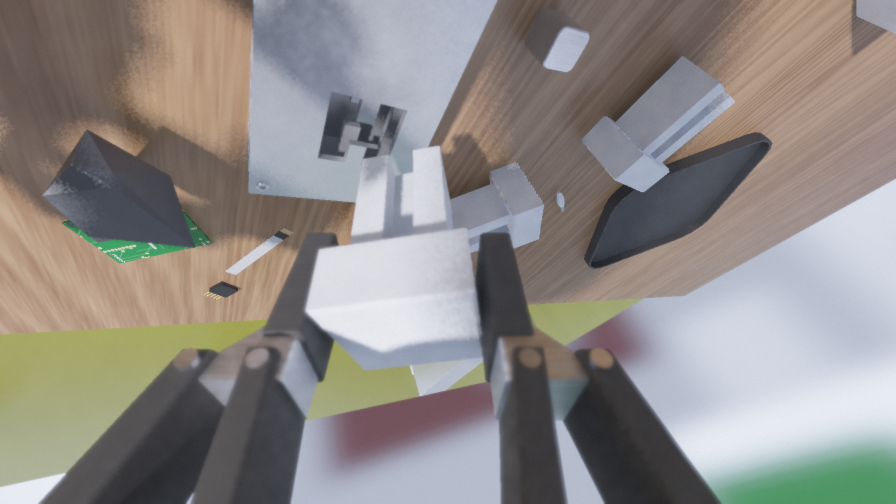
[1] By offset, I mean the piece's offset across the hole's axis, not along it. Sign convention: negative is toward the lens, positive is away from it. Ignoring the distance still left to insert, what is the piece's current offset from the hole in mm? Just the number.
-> 7.3

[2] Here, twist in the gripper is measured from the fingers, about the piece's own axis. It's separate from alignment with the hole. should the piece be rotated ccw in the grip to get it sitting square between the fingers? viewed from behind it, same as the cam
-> no

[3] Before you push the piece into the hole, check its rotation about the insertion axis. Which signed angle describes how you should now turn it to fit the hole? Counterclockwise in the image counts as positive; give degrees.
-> -34°

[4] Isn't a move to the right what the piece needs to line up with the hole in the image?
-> No

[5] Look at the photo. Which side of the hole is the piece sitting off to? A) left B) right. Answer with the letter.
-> B

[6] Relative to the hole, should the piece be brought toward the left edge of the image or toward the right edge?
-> It should be brought toward the left edge.

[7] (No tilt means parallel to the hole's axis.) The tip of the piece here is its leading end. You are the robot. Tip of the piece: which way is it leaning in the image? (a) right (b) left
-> a

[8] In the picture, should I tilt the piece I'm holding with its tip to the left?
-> Yes

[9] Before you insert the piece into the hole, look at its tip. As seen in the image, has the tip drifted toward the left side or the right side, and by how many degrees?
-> The right side, 14 degrees

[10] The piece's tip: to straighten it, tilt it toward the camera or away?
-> Toward, by 7°.

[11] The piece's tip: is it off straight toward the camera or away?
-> Away, by 7°.
